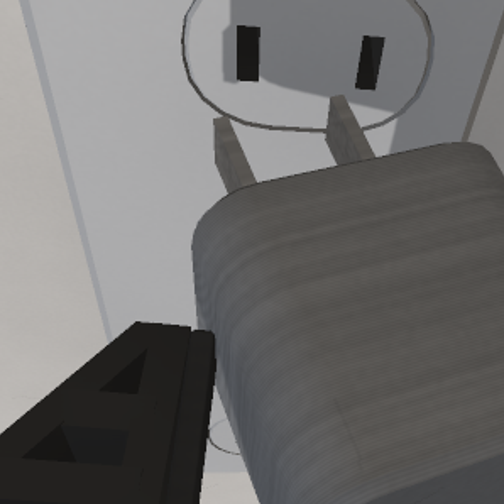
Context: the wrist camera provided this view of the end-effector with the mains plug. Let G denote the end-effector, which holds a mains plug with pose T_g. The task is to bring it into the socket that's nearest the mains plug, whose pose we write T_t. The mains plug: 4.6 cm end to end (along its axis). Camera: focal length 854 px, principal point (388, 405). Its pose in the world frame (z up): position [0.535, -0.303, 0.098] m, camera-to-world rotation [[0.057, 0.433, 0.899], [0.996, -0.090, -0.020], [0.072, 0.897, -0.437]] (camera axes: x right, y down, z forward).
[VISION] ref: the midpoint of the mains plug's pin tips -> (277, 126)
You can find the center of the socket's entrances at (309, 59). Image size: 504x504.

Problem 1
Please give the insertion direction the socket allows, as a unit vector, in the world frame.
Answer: [0.00, 0.00, -1.00]
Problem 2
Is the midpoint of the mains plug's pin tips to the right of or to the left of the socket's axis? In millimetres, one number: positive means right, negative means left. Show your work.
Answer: Tip at (277, 126), socket at (309, 59)
Gap along the axis ≈ 4.8 mm
Pushed straight in, it lands at (276, 93)
Its miss has a component of 33.8 px left
Scale that way ≈ 9.4 px/mm
Offset = 33.8 / 9.4 = 3.6 mm
=> -3.6
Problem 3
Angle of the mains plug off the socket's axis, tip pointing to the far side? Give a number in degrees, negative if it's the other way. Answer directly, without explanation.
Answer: -1
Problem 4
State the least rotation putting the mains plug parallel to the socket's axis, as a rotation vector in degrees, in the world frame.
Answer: [19, -3, 0]
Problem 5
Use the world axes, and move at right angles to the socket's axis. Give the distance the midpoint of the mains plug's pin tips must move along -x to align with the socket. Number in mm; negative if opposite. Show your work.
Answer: Move right ≈ 3.6 mm, along [0.13, 0.99, 0.00]
Move to the far side ≈ -4.6 mm, along [0.99, -0.13, 0.00]
x: 3.6 × 0.13 + -4.6 × 0.99 = -4.1 mm
=> 4.1
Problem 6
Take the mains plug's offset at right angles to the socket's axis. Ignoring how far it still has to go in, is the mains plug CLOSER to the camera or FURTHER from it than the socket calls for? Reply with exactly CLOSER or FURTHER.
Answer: FURTHER
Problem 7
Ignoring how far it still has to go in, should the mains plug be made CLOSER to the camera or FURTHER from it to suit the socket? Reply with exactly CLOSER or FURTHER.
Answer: CLOSER
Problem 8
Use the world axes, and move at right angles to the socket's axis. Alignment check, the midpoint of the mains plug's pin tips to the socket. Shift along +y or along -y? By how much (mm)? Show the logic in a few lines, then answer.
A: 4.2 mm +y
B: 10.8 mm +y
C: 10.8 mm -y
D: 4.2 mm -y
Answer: Move right ≈ 3.6 mm, along [0.13, 0.99, 0.00]
Move to the far side ≈ -4.6 mm, along [0.99, -0.13, 0.00]
y: 3.6 × 0.99 + -4.6 × -0.13 = 4.2 mm
=> A
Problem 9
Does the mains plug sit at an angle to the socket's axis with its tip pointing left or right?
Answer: Left
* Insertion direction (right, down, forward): [-0.07, -0.90, 0.44]
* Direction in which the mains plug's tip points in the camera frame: [-0.39, -0.84, 0.37]
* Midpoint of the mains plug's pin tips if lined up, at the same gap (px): (311, 93)
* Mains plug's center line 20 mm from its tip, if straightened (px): (280, 282)
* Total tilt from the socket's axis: 19 degrees
